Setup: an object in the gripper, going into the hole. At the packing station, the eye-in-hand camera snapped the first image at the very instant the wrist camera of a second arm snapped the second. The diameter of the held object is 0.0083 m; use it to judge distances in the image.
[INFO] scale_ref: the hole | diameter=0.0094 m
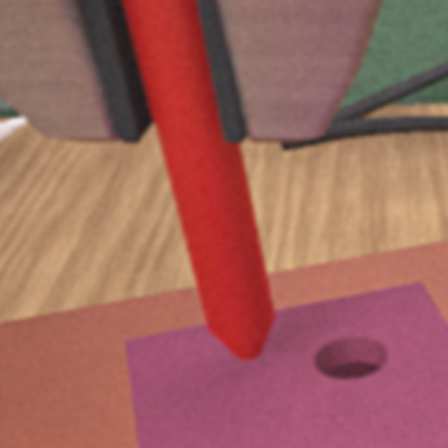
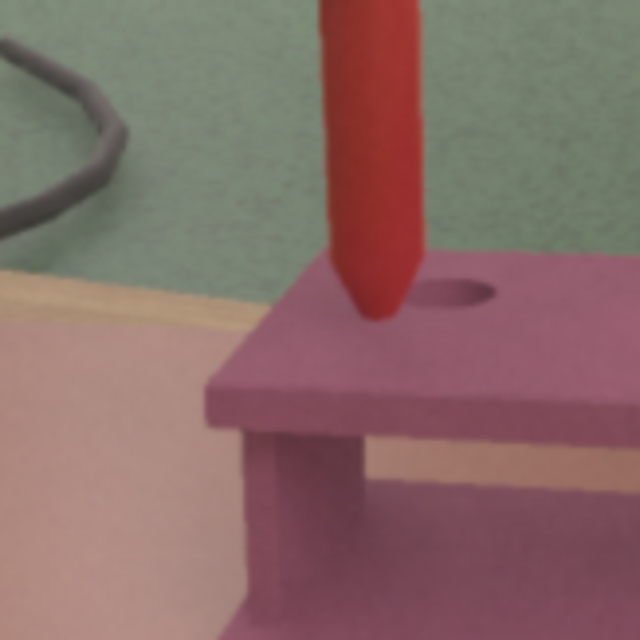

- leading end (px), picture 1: (249, 353)
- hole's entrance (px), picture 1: (351, 357)
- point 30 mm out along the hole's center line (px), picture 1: (322, 130)
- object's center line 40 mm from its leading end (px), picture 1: (172, 22)
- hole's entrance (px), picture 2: (444, 293)
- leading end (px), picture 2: (378, 315)
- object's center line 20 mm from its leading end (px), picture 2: (371, 72)
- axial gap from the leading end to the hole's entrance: 1.6 mm
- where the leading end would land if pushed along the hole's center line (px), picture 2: (378, 332)
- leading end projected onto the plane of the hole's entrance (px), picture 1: (251, 363)
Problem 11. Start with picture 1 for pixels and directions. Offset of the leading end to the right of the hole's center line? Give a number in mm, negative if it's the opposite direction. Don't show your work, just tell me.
-12.2
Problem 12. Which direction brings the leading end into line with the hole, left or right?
right
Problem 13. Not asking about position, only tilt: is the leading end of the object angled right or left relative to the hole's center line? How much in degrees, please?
right, 1 deg
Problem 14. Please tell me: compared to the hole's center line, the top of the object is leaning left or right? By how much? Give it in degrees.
left, 1 deg
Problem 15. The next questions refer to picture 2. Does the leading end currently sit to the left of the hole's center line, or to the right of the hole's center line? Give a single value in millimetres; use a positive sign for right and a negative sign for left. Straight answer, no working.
-5.8
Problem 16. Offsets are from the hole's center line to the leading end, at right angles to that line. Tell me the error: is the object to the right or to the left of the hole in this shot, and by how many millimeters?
To the left, 5.8 millimeters
